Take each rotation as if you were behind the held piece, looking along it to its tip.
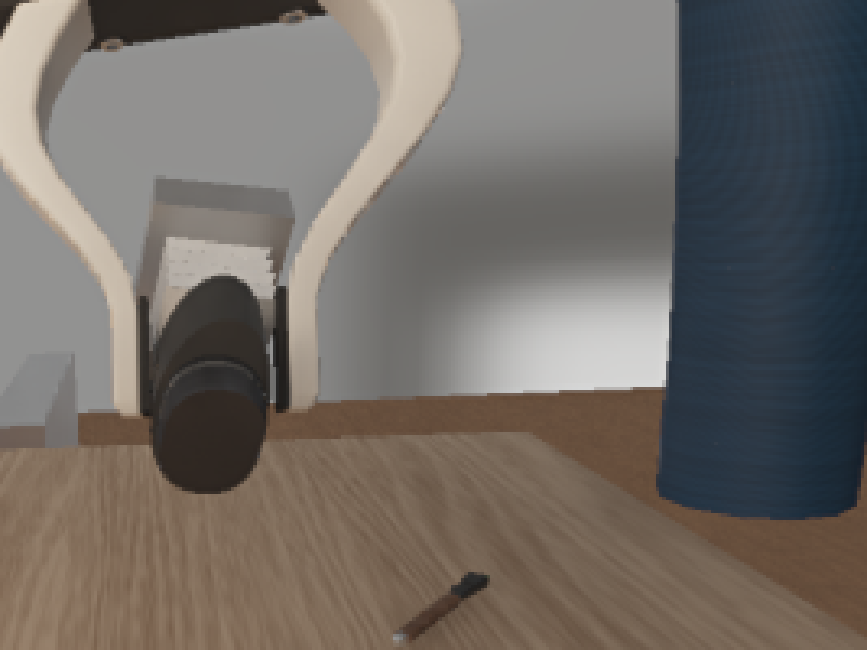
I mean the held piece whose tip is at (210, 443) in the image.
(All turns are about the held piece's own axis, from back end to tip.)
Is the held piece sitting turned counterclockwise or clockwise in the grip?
counterclockwise
